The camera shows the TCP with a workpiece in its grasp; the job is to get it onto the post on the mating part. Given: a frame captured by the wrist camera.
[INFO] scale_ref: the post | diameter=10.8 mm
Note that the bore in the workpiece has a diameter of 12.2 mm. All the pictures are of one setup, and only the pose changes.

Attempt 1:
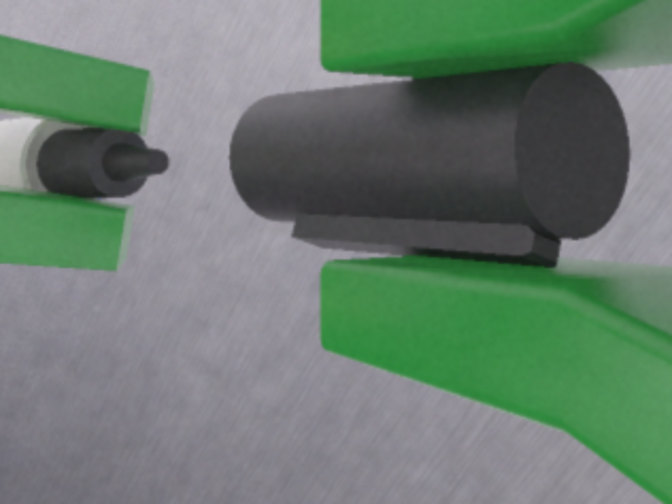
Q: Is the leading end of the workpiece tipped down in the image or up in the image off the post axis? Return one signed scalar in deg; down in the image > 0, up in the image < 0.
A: 0
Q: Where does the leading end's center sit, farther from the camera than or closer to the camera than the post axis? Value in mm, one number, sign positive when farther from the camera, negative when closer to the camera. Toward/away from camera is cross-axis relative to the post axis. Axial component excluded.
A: 2.8
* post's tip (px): (158, 161)

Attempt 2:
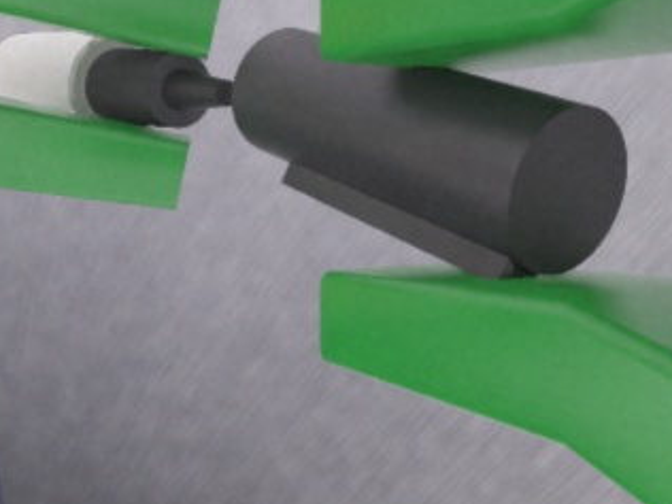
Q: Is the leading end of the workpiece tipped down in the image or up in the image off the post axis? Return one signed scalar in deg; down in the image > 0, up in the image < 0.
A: -10
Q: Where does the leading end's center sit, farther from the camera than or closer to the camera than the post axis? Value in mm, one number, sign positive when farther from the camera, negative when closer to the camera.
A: 2.3
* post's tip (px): (226, 93)

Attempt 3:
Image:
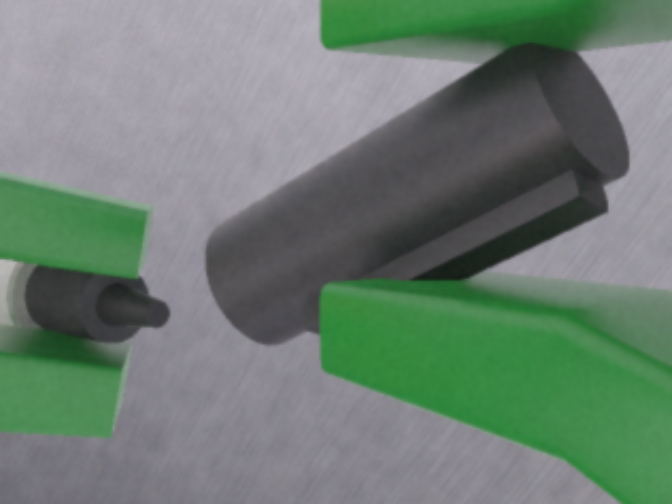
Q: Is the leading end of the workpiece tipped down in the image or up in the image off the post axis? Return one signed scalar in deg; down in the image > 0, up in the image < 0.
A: 28
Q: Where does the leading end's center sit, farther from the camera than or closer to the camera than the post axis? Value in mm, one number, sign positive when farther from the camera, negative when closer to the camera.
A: 2.3
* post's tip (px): (157, 314)

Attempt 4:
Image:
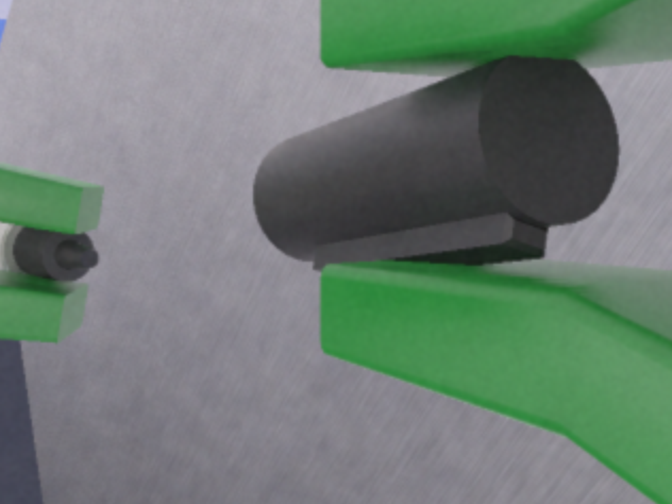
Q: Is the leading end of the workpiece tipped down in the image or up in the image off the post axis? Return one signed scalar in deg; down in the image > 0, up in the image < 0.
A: 8
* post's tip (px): (90, 258)

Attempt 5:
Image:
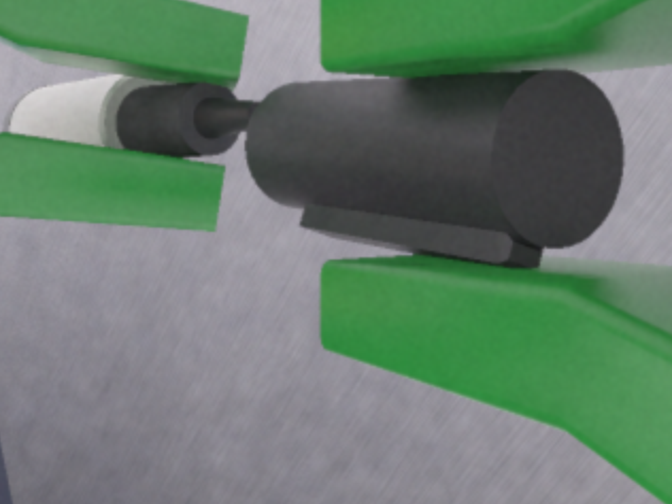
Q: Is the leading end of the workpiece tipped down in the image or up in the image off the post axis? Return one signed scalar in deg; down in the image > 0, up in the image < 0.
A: -3
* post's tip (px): (258, 114)
